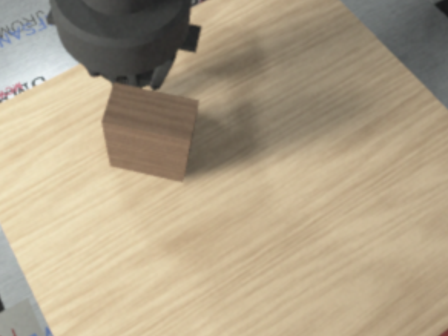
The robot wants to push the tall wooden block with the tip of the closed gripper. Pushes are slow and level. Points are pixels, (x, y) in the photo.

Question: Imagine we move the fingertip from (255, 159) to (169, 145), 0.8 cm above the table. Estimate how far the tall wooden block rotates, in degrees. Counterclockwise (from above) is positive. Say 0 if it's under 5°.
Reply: 15

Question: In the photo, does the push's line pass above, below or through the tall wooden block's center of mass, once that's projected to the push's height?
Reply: Above it

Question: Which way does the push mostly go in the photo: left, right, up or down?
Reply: left
